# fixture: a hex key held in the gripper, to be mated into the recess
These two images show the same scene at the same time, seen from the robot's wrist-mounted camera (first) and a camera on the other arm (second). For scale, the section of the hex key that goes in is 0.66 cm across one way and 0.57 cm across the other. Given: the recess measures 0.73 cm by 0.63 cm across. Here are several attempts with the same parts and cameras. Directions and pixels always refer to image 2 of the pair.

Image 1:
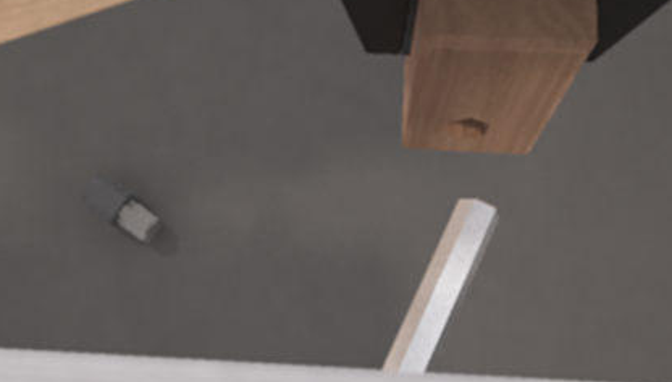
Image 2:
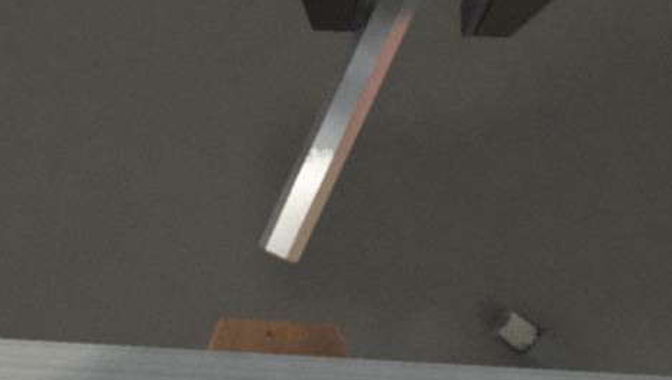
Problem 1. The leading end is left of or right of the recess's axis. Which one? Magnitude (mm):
2.2 mm left
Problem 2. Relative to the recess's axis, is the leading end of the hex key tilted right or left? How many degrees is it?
22 degrees left
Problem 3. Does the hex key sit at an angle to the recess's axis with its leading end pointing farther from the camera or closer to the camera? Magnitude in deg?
3 degrees closer
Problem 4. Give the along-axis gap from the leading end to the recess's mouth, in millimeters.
12.4

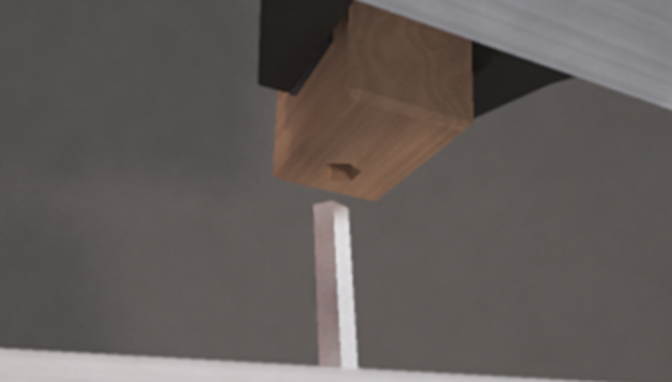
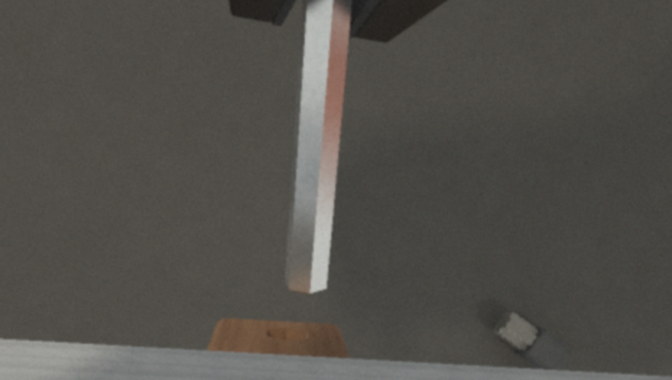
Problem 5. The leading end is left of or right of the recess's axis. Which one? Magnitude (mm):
2.4 mm right
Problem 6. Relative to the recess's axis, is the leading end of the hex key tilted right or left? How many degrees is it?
0 degrees
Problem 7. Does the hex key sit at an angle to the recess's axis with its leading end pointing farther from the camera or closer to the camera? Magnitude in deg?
10 degrees farther
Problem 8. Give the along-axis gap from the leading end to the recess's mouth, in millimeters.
7.8
